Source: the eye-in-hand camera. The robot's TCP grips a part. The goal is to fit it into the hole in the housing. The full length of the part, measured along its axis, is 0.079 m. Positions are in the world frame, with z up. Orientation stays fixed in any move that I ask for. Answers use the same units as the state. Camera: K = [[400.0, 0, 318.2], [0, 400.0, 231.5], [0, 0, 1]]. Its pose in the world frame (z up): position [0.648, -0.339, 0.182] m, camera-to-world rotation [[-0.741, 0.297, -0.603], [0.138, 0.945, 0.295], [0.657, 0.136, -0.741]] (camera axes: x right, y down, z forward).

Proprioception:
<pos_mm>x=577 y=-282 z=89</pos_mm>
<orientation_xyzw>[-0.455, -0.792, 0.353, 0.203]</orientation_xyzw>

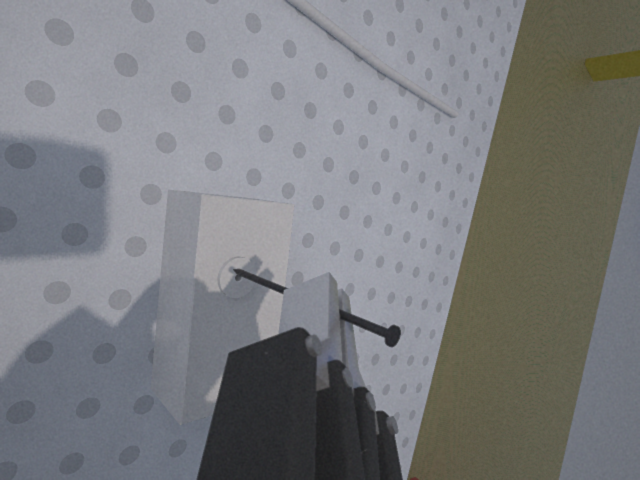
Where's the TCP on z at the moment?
89 mm
